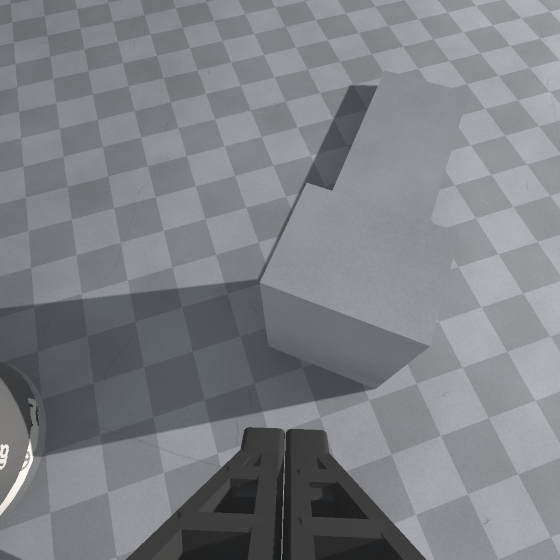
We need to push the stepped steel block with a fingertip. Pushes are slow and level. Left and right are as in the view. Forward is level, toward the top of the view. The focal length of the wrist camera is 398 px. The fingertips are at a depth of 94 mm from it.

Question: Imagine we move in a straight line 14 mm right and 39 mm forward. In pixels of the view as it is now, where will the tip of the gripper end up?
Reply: (335, 308)

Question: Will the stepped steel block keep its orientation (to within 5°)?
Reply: Yes

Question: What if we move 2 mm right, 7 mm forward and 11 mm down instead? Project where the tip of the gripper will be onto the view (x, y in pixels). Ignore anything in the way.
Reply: (293, 437)

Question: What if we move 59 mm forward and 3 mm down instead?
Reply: (283, 251)
